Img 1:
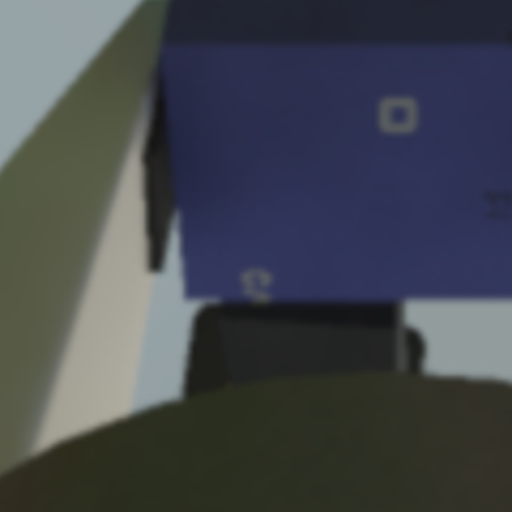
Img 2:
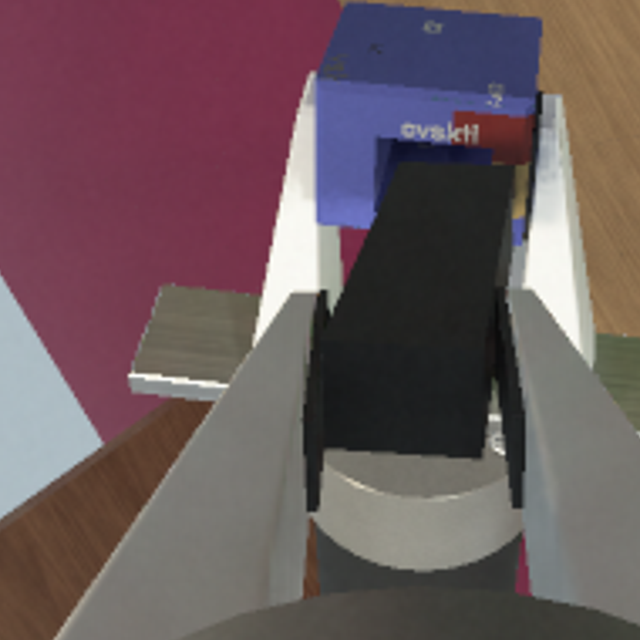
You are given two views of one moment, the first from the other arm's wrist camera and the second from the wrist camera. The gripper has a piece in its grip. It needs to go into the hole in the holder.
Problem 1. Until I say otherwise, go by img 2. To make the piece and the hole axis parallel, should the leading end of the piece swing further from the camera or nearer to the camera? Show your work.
Leading end at [456, 204]
50 mm back along its center line: [412, 360]
If it were straight, that would be at [414, 448]
The difference has a component of 77.4 px nearer to the camera
At about 6.76 px/mm, that's 77.4 / 6.76 = 11.4 mm
Its back end leans asin(11.4 / 50) = 13° that way, so its leading end points further from the camera
Answer: Nearer
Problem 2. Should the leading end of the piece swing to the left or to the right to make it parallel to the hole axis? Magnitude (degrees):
Left, 2°
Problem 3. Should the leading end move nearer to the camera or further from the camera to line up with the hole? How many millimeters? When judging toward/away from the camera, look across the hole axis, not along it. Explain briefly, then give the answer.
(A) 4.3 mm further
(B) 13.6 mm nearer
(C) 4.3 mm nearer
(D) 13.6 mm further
Leading end at [456, 204], hole at [432, 180]
Gap along the axis ≈ 11.6 mm
Pushed straight in, it lands at [464, 162]
Its miss has a component of 23.5 px nearer to the camera
Scale that way ≈ 5.42 px/mm
Offset = 23.5 / 5.42 = 4.3 mm
Answer: A
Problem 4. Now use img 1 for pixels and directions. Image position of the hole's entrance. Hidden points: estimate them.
[361, 207]
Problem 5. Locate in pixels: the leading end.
[313, 262]
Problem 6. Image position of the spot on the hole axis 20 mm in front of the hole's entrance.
[363, 352]
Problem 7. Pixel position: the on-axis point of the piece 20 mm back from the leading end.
[322, 354]
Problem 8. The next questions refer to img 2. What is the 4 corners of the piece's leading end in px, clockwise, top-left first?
[399, 161], [515, 165], [513, 246], [400, 241]
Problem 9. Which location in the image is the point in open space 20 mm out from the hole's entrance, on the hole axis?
[416, 255]
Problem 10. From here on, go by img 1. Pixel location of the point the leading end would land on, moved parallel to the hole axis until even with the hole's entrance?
[310, 176]
